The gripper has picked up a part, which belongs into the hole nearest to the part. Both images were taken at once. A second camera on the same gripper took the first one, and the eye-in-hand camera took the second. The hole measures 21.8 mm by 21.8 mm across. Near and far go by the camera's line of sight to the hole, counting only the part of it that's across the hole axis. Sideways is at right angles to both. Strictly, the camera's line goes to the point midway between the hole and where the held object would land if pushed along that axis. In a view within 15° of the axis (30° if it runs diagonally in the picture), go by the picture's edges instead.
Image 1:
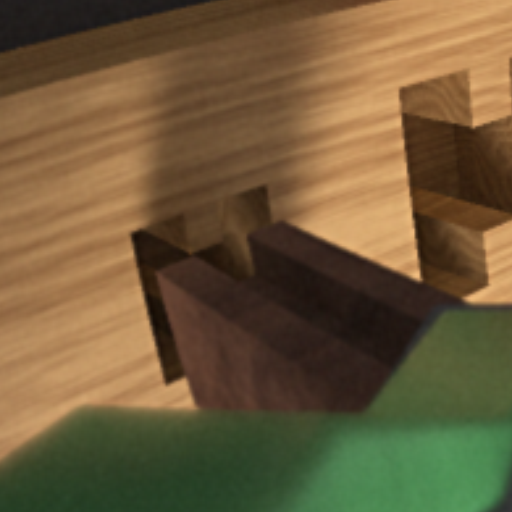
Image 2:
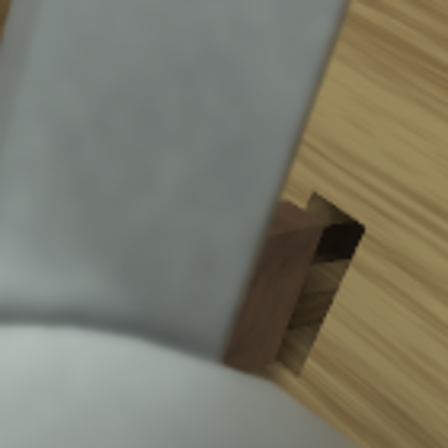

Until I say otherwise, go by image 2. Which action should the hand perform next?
Tilt the part's tail end 3 degrees toward the top of the picture and 3 degrees away from the viewer, pivoting on its tip. Twist it 3 degrees clockwise, as seen from its tail end. Shift the part 2.0 mm away from the viewer. Then guide it straight in.
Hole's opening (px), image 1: [214, 284]
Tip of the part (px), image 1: [235, 312]
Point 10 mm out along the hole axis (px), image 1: [250, 301]
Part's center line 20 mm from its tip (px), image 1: [307, 356]
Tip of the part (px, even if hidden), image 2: [237, 252]
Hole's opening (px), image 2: [265, 254]
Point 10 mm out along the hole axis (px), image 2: [210, 262]
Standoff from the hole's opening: 7.1 mm
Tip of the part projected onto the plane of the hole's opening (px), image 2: [276, 246]
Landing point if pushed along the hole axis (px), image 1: [210, 298]
